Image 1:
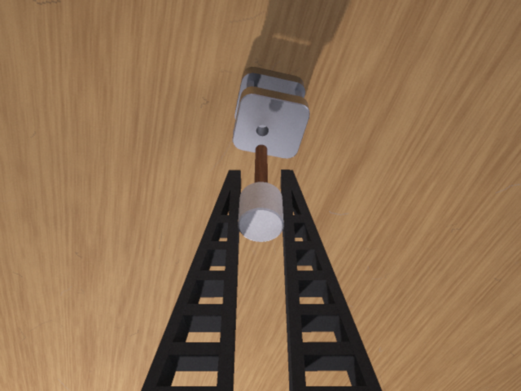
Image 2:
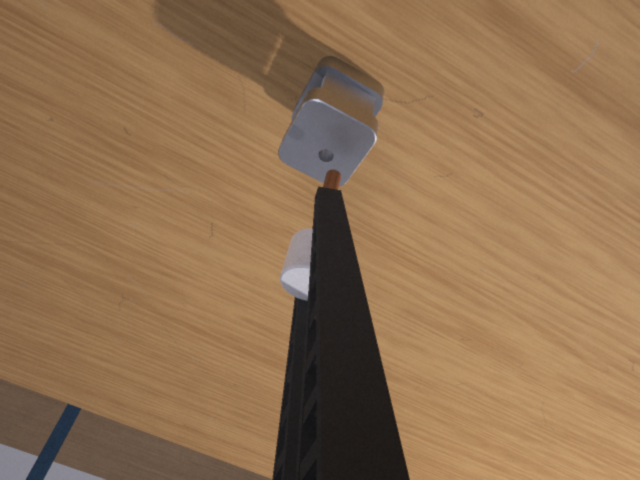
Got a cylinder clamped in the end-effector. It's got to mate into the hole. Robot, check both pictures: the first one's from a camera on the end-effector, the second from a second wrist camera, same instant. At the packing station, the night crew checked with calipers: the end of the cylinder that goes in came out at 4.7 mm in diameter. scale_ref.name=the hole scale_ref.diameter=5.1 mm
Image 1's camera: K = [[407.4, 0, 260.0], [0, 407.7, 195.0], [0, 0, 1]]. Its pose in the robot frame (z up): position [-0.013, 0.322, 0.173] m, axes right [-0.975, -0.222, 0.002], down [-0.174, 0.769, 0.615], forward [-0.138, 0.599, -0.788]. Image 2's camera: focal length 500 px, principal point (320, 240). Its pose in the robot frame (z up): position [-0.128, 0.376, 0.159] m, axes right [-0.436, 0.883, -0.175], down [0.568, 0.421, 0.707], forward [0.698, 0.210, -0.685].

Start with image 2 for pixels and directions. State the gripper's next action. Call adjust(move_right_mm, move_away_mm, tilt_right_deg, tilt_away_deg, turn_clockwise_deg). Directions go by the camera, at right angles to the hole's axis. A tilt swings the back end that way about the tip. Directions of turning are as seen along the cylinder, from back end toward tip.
adjust(-4.0, -0.6, 0, 0, 0)
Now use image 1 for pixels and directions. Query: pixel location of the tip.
(261, 149)
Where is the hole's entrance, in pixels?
(262, 130)
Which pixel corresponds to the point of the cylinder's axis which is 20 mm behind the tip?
(261, 179)
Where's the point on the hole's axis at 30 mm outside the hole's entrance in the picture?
(262, 173)
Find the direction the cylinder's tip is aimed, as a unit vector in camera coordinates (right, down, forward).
[0.01, -0.62, 0.79]
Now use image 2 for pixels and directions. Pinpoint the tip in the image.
(333, 175)
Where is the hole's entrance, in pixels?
(325, 155)
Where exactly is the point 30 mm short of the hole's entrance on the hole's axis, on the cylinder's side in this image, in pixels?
(308, 218)
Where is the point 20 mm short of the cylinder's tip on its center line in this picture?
(322, 219)
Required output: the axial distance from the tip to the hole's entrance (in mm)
7.9
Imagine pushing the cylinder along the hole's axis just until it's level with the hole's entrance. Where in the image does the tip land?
(337, 160)
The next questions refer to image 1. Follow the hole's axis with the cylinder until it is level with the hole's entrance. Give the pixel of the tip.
(261, 139)
